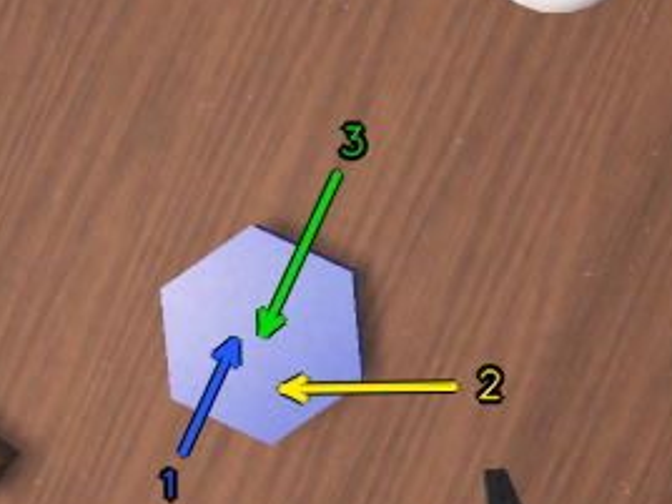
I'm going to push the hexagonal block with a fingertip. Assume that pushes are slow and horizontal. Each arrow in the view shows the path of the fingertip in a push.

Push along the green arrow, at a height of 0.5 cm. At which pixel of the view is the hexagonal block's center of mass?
(265, 332)

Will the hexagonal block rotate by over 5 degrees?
No
